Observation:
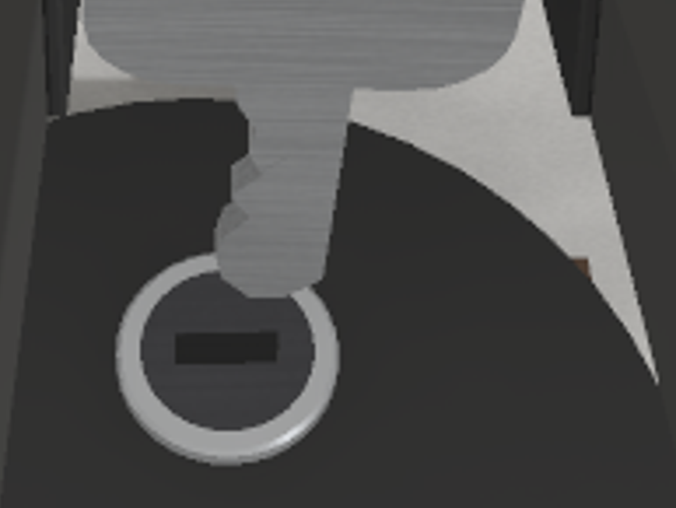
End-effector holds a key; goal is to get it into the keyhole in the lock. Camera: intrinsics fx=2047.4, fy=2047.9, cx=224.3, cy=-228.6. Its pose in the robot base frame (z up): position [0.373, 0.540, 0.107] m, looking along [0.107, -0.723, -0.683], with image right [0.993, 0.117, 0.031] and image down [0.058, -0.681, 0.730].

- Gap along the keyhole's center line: 11.3 mm
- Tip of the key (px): (265, 283)

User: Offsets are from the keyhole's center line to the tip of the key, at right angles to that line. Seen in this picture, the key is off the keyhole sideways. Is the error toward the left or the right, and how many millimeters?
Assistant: Toward the right, 2.8 mm

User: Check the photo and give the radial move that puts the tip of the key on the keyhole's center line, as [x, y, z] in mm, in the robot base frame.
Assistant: [-2.8, -0.3, -0.5]
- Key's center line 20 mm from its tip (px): (283, 140)

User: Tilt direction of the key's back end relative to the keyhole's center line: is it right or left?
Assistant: Right

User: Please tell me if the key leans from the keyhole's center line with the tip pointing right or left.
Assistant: Left
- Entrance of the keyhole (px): (227, 348)

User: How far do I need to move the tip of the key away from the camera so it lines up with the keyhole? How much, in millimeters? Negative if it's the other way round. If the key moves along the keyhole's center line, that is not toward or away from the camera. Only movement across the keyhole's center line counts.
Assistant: 0.3
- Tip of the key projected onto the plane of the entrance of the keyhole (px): (262, 353)

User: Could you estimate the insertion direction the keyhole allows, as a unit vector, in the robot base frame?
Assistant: [0.11, -0.99, 0.00]

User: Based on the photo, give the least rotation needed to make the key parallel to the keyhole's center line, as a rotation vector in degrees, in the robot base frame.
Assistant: [0, 0, 2]

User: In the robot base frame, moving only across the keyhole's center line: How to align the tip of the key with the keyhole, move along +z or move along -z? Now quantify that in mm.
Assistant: 0.5 mm -z
